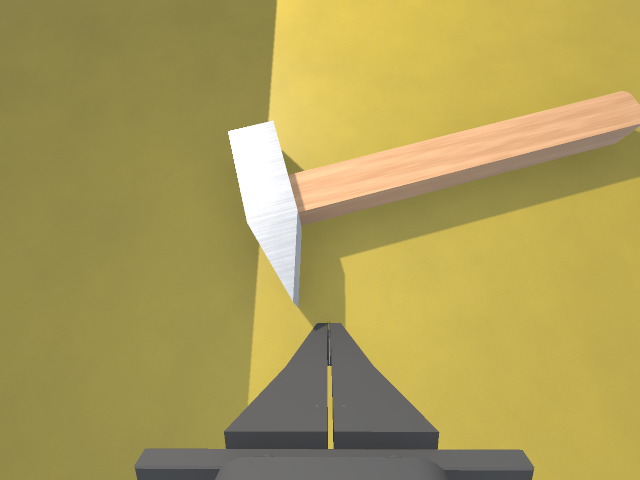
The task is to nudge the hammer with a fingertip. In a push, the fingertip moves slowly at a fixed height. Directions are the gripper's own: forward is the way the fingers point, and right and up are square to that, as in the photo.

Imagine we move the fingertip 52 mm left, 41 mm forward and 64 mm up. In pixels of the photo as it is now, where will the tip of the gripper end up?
(245, 203)

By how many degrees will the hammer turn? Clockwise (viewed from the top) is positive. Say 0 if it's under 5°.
47

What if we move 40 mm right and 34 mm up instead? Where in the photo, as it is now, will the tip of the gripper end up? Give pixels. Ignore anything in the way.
(404, 266)
